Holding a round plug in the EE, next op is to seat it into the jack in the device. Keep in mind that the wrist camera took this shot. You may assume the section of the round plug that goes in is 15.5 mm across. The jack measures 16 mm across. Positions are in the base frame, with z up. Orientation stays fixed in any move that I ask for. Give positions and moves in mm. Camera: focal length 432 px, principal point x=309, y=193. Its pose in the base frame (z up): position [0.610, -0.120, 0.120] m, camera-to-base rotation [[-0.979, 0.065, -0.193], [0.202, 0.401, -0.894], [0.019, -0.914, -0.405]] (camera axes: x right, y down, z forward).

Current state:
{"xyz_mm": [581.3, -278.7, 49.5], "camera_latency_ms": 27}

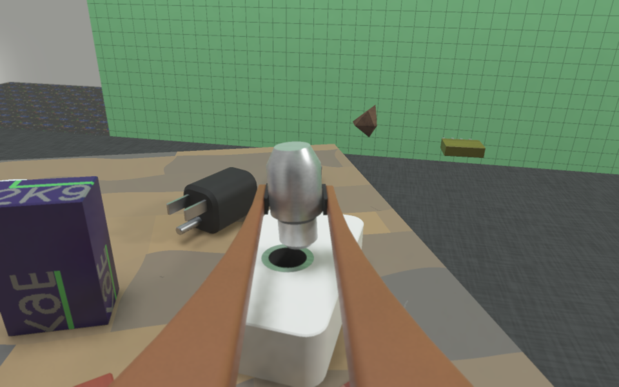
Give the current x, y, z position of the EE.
[581.3, -278.7, 49.5]

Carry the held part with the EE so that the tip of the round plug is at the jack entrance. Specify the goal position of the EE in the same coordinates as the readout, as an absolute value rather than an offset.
[585.5, -281.4, 41.5]
